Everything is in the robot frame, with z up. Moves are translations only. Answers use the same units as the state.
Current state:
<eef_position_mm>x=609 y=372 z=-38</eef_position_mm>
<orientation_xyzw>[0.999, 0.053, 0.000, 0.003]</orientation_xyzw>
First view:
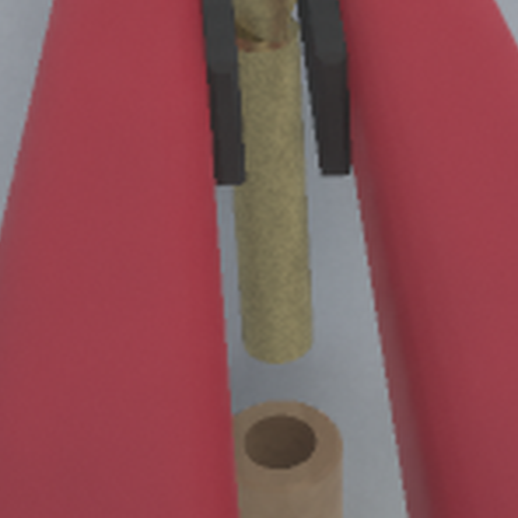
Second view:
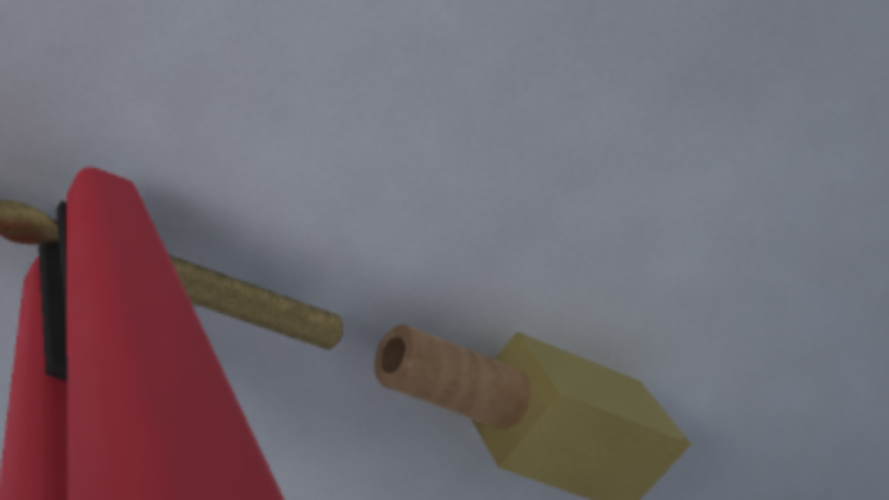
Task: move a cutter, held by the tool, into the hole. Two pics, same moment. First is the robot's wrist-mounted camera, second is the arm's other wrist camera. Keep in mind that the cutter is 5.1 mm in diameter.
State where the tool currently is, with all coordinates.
x=609 y=372 z=-38

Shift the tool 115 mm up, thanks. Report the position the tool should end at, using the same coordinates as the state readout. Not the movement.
x=609 y=372 z=77
